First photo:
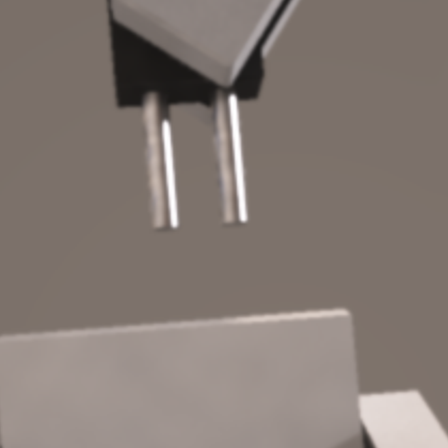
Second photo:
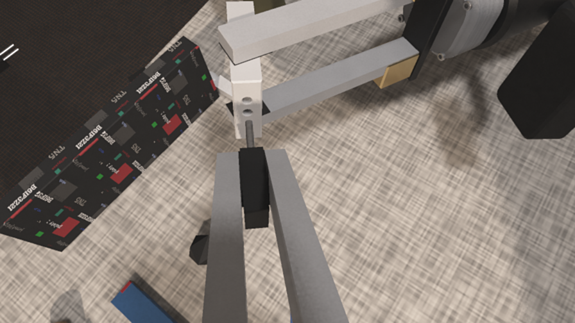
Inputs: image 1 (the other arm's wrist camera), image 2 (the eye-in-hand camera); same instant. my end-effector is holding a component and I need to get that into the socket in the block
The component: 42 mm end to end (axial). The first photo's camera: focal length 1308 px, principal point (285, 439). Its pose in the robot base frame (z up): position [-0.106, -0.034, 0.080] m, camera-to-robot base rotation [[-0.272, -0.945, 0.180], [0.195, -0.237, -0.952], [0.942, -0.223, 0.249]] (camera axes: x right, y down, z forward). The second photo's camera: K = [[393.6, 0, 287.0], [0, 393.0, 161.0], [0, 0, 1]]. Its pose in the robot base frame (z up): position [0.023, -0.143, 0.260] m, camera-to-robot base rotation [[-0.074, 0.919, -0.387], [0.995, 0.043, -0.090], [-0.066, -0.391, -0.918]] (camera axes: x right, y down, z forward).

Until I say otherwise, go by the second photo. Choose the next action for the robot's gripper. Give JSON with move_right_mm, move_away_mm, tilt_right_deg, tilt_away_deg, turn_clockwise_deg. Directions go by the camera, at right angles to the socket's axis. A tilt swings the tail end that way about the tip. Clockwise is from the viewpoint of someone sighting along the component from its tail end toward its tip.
{"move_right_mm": 0.0, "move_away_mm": 0.0, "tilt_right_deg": 0, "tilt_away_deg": 0, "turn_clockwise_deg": 0}
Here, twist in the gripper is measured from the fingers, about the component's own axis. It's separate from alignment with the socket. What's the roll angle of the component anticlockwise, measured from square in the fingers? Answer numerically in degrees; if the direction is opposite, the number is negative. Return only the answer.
0
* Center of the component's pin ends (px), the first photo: (200, 226)
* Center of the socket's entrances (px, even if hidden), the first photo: (209, 325)
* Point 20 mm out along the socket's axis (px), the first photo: (194, 153)
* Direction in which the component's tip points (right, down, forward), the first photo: [0.09, 1.00, -0.02]
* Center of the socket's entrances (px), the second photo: (247, 106)
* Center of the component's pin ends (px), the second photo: (249, 128)
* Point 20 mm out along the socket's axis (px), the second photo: (250, 144)
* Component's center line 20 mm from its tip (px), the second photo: (252, 168)
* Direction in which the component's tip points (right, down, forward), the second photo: [-0.12, -0.84, 0.52]
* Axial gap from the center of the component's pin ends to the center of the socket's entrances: 12 mm
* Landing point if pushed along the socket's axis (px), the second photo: (247, 106)
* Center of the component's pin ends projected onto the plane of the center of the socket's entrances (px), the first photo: (209, 325)
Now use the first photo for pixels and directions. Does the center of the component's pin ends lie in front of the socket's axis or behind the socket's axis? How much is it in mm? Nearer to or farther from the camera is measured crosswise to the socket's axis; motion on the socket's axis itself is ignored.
0 mm
